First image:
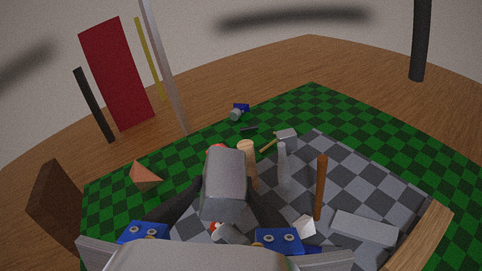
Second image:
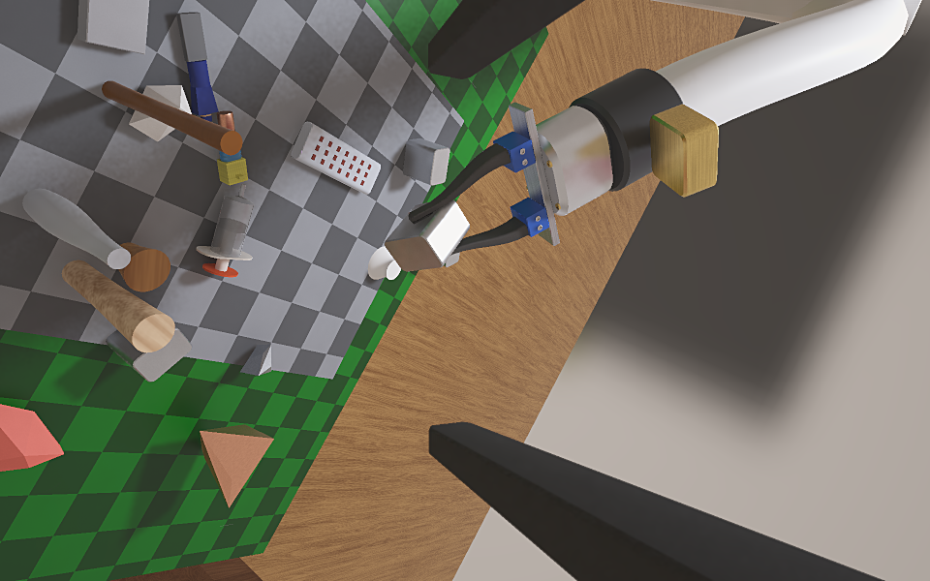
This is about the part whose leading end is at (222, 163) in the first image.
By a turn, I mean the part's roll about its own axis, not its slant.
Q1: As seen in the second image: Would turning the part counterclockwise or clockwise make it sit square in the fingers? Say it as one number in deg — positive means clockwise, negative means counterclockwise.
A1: +14
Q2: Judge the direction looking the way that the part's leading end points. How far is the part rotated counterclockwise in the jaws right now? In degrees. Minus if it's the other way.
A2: -14
